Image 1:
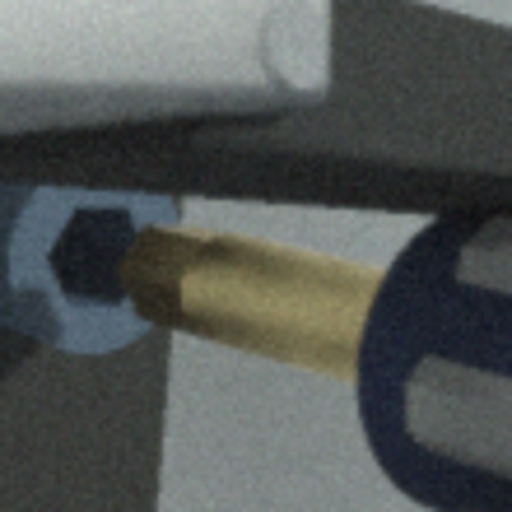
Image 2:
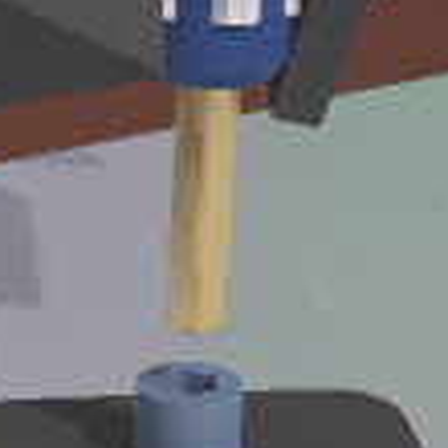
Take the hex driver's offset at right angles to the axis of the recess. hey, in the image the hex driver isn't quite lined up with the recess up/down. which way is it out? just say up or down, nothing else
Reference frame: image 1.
up
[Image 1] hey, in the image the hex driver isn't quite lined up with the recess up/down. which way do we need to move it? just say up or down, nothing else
down
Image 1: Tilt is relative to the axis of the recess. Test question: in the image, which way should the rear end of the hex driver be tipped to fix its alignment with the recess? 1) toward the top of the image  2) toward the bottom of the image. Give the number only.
2
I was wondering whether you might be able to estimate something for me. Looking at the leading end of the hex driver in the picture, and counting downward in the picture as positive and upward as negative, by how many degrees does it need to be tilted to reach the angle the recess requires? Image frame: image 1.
-2°
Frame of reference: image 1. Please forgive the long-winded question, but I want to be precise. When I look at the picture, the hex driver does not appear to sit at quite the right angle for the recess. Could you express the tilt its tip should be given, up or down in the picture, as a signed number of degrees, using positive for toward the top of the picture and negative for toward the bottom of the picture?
+2°
